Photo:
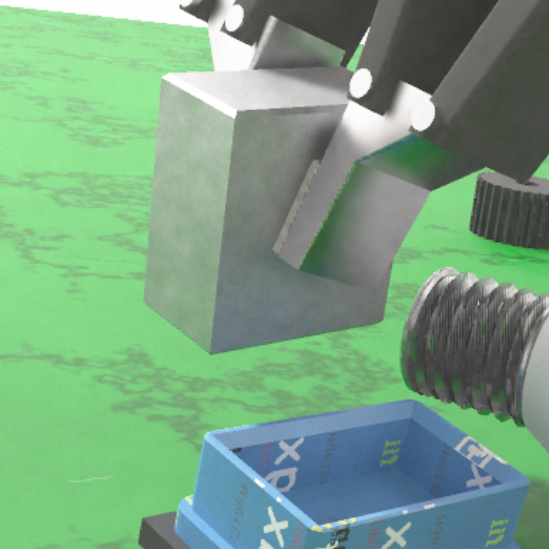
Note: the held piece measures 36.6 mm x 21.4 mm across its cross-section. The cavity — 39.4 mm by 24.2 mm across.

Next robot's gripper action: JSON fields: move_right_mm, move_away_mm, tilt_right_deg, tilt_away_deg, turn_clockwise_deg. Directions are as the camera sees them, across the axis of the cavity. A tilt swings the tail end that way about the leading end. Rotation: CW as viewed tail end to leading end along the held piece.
{"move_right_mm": 22.6, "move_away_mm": -29.0, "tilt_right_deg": 4, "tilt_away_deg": 2, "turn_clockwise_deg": -1}
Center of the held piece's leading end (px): x=264, y=315
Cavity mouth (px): x=371, y=457
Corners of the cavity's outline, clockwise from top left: x=228, y=438, x=413, y=407, x=507, y=474, x=321, y=516
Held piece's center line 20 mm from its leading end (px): x=278, y=208
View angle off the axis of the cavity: 63 degrees
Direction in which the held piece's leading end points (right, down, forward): [-0.15, 0.87, 0.46]
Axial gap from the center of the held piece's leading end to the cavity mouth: 8.1 mm
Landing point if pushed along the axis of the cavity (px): x=256, y=357
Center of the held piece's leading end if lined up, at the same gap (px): x=382, y=412
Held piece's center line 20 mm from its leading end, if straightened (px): x=286, y=208
